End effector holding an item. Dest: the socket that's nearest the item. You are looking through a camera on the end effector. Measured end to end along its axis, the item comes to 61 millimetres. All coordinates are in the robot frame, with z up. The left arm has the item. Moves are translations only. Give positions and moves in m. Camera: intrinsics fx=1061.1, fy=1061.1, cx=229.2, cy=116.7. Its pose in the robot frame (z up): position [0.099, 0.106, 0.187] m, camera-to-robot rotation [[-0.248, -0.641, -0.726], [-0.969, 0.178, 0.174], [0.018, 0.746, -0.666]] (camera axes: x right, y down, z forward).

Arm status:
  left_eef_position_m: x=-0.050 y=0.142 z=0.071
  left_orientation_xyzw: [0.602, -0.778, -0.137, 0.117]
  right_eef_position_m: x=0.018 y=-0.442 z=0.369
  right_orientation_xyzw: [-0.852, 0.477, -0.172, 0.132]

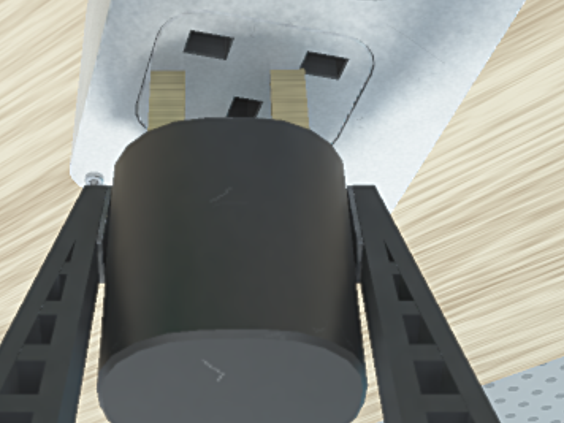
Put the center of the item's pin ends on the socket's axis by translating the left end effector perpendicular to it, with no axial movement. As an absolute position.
x=-0.047 y=0.136 z=0.071
